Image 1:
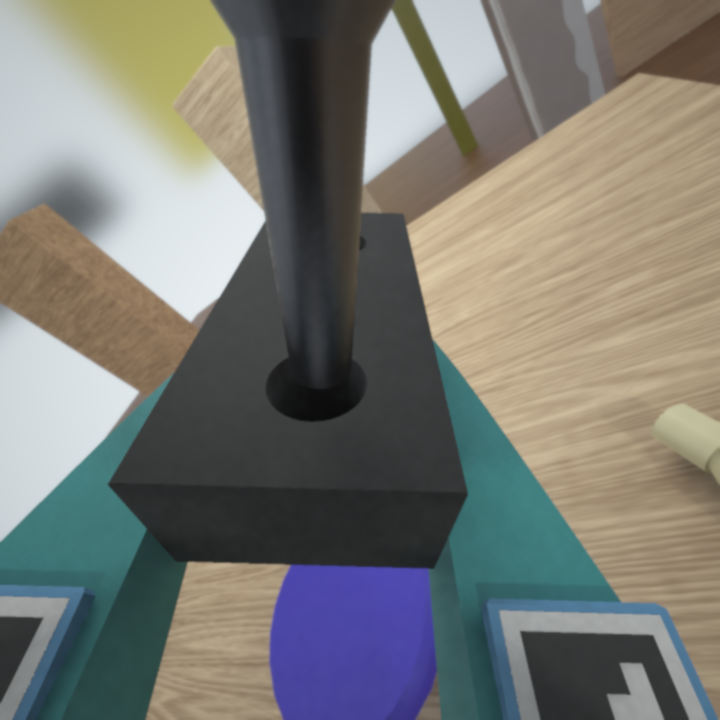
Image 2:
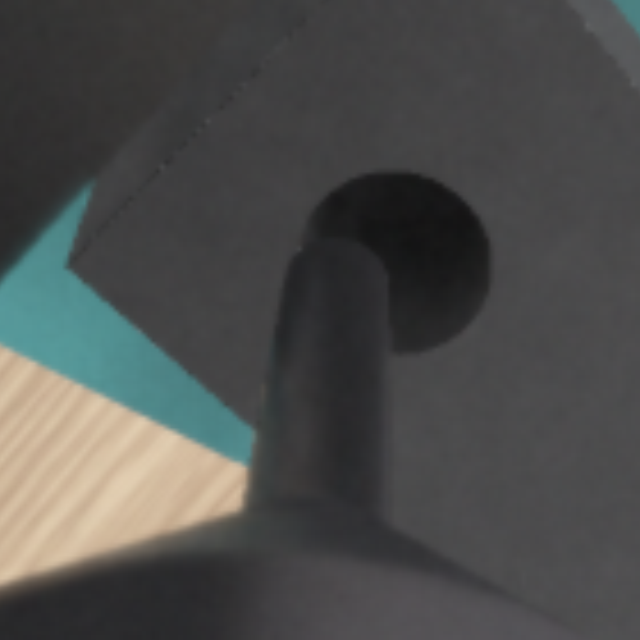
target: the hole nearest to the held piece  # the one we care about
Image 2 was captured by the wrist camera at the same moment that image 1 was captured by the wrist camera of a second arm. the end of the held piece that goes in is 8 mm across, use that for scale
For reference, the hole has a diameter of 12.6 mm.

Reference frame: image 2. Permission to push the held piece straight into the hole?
Not yet. Move the held piece 3.5 mm right. Then guide it straight in.
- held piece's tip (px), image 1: (321, 367)
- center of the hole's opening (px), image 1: (316, 381)
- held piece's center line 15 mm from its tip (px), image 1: (313, 224)
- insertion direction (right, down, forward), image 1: [-0.02, 0.75, 0.66]
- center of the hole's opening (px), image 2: (395, 267)
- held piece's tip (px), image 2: (336, 286)
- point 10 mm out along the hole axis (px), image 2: (388, 351)
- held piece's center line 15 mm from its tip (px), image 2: (323, 433)
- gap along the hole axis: 5.8 mm
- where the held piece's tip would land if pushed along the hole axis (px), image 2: (342, 239)
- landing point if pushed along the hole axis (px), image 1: (323, 403)
